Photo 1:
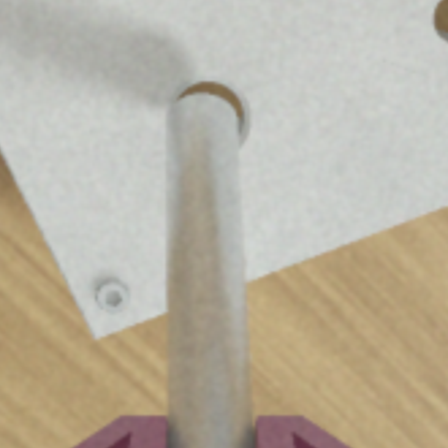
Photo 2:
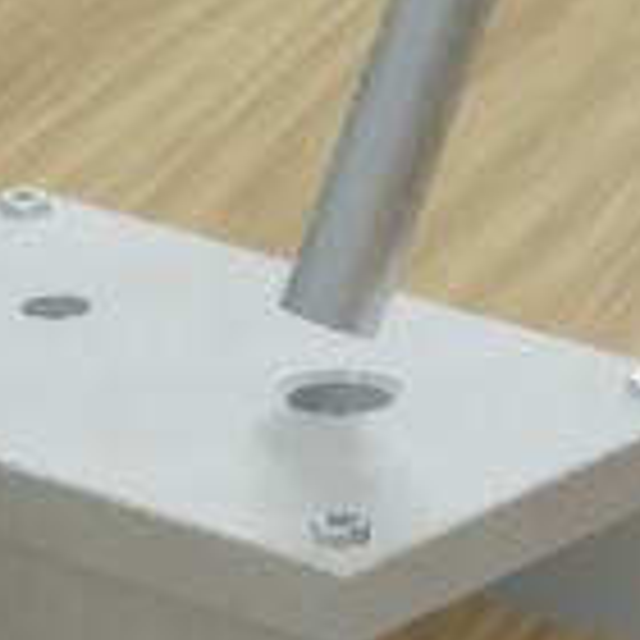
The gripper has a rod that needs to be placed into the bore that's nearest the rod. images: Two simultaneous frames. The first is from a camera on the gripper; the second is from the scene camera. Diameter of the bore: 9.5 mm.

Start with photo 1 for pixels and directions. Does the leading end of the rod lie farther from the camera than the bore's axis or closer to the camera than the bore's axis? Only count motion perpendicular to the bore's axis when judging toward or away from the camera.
closer

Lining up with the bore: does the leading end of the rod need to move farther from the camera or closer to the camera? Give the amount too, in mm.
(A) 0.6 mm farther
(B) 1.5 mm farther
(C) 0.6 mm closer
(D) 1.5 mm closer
B

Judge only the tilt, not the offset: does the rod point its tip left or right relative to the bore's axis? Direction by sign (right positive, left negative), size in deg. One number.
-2

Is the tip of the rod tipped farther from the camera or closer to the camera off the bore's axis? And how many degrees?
closer, 23 degrees
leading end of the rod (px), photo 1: [201, 123]
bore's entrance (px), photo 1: [208, 119]
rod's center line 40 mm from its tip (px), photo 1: [208, 368]
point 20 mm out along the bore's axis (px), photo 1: [207, 167]
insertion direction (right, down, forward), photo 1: [0.00, -0.51, 0.86]
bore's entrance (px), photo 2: [339, 391]
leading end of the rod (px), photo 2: [327, 321]
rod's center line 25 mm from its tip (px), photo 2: [423, 51]
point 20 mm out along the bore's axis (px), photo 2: [337, 175]
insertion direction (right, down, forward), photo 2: [-0.04, 0.93, 0.36]
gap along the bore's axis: 7.1 mm
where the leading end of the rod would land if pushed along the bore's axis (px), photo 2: [328, 397]
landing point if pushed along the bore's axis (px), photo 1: [201, 107]

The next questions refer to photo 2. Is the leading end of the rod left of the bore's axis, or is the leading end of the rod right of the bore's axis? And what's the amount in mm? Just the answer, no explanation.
left, 1.0 mm

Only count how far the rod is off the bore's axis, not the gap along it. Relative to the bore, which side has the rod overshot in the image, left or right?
Left

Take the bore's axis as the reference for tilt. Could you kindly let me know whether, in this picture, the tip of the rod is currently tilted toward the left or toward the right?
The tip is tilted toward the left.

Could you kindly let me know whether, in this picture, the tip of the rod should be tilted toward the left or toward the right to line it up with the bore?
The tip should be tilted toward the right.
